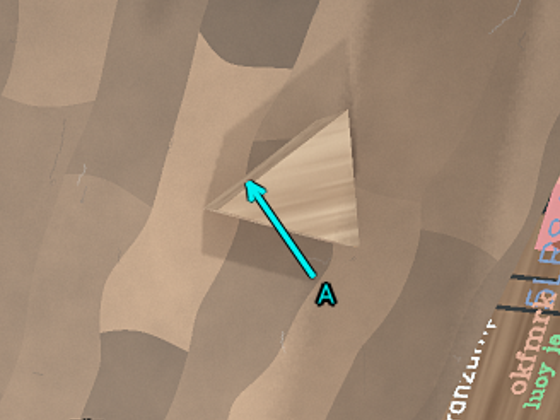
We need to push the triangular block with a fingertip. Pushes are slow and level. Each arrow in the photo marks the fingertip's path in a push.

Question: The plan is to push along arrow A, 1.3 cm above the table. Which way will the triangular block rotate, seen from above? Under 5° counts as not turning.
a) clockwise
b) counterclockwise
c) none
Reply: a
